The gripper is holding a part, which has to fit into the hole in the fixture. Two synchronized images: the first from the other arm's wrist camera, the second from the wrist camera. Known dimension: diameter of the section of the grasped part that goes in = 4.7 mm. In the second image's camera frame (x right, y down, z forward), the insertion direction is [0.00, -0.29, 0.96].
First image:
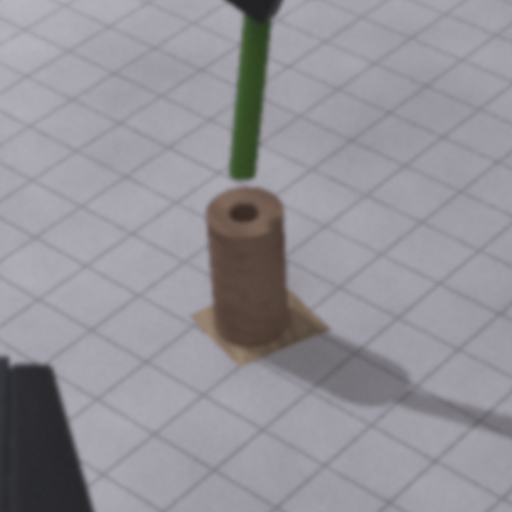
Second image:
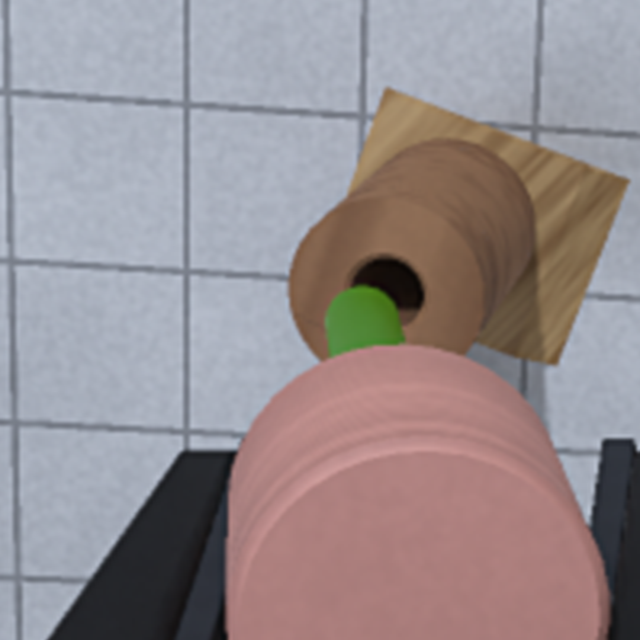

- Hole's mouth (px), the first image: (244, 211)
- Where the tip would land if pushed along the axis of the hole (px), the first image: (244, 211)
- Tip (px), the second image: (362, 321)
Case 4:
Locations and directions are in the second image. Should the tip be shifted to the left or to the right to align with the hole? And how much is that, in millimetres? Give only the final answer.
0 mm
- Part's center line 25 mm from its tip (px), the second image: (382, 420)
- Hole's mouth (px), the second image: (386, 294)
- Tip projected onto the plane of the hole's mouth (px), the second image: (385, 294)
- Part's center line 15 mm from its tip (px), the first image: (250, 93)
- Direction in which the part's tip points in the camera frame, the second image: [-0.24, -0.29, 0.93]
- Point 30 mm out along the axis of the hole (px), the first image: (235, 67)
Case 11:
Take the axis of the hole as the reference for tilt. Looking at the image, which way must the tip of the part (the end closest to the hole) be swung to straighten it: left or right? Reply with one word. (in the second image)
right
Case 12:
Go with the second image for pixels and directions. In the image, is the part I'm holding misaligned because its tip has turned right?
No
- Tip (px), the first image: (242, 175)
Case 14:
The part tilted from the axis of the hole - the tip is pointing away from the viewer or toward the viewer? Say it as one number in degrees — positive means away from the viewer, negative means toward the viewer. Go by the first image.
-11
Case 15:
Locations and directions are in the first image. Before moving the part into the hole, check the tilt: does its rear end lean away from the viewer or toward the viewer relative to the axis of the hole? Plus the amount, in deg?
11 deg away
